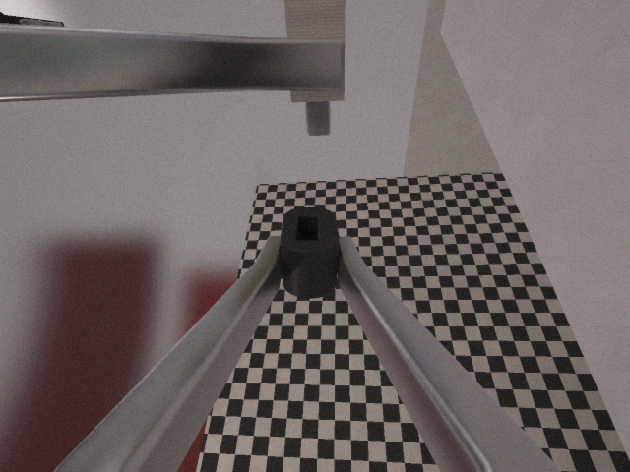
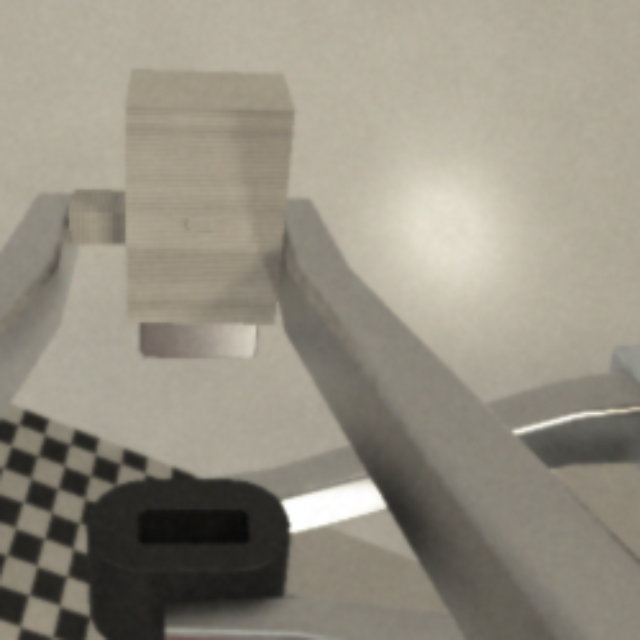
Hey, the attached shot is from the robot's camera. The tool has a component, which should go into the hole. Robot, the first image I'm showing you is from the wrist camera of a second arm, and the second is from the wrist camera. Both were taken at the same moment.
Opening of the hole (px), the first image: [307, 226]
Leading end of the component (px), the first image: [318, 129]
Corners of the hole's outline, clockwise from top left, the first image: [298, 215], [317, 215], [318, 239], [296, 239]
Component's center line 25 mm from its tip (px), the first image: [315, 10]
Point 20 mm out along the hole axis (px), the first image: [307, 161]
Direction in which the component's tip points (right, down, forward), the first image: [0.03, 0.87, 0.50]
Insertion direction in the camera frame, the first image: [-0.01, 0.87, 0.50]
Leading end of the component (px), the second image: [198, 345]
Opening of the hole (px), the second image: [193, 524]
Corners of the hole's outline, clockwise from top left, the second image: [140, 508], [246, 508], [249, 541], [138, 542]
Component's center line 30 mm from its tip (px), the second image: [207, 129]
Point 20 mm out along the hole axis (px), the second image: [198, 410]
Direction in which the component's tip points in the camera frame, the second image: [-0.04, 0.88, 0.47]
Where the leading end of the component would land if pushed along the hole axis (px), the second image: [191, 509]
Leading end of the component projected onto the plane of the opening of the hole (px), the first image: [316, 226]
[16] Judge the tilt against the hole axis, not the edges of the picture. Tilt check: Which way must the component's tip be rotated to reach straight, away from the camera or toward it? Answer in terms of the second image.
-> The tip must be rotated 3° toward the camera.
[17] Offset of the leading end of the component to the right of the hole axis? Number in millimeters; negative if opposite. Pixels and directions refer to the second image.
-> -0.4
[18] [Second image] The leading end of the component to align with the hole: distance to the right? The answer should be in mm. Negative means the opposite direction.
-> 0.4
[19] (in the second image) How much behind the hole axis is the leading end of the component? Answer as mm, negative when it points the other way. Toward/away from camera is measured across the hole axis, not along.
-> 2.7
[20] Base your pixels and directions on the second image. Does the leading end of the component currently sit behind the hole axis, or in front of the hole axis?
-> Behind
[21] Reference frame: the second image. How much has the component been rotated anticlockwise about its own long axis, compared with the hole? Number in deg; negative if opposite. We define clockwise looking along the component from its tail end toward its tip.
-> -1
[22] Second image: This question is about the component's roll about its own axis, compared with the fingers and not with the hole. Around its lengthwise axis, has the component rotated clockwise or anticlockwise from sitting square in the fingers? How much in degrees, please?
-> 0°
